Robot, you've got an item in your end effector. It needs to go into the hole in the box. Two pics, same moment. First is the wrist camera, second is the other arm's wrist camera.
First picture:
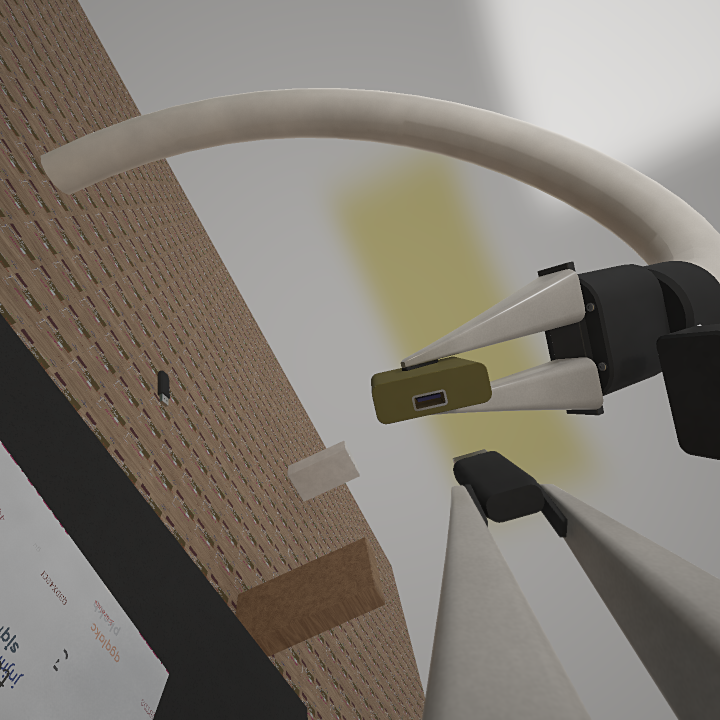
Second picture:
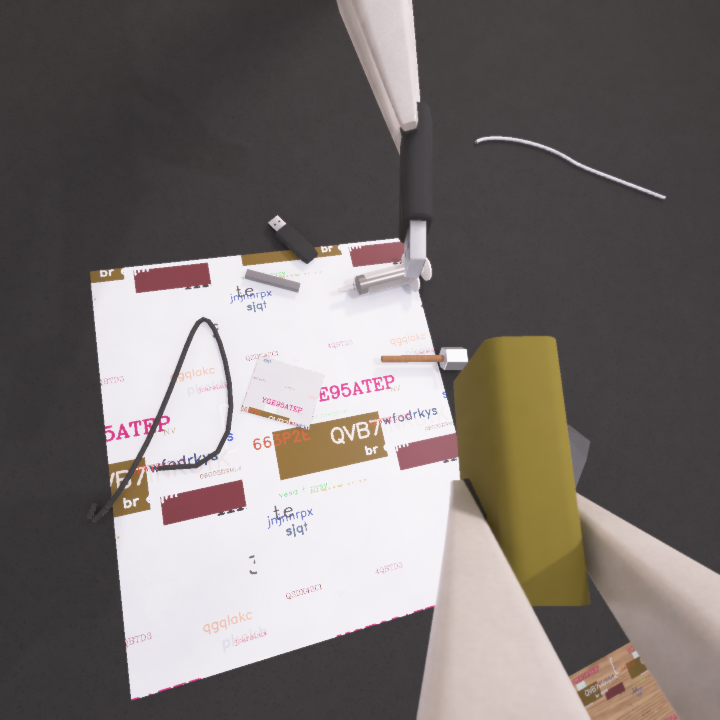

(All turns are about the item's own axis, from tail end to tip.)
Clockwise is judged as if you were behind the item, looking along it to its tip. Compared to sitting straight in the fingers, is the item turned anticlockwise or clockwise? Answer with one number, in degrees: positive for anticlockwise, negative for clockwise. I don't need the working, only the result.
15

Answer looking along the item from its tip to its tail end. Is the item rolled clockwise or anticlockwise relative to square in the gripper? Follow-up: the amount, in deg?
15° clockwise

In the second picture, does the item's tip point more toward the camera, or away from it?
Toward

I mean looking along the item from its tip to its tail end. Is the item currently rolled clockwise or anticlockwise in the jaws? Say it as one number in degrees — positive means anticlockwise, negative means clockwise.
-15
